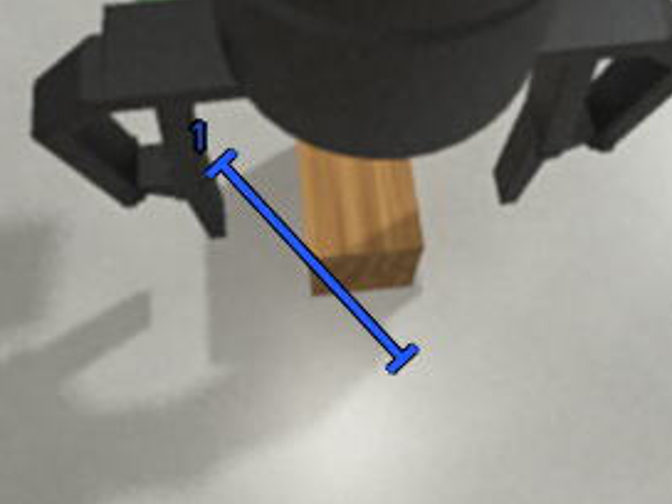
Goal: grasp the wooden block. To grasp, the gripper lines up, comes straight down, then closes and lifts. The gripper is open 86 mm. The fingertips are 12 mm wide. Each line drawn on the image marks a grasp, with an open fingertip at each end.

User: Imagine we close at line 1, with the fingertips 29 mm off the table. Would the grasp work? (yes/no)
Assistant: no
